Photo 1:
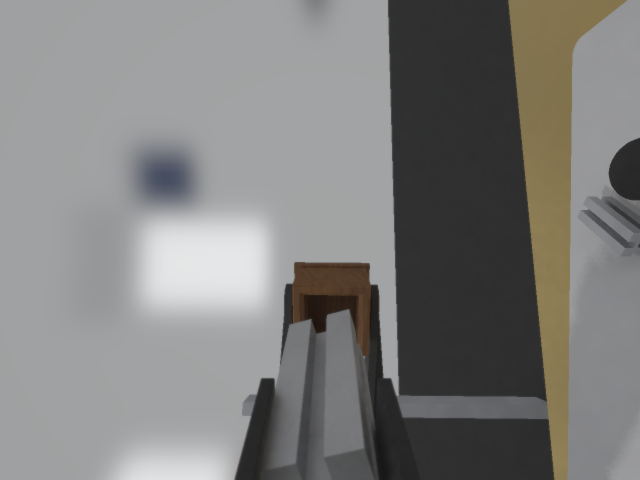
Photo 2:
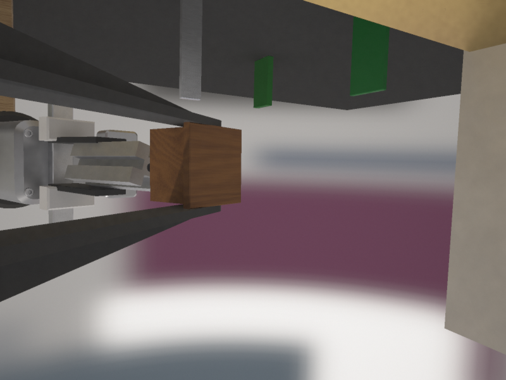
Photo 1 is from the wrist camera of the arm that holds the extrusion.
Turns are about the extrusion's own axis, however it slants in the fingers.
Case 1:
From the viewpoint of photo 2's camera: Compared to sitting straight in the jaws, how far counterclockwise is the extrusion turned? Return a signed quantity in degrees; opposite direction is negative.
-17
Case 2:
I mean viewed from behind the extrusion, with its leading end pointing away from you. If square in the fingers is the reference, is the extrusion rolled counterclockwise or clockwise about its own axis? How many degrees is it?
Counterclockwise, 17°
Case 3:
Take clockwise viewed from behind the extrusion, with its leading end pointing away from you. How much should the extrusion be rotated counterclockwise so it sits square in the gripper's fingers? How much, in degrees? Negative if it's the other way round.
-17
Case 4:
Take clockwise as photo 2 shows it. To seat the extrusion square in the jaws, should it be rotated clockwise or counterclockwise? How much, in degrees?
Counterclockwise, 17°
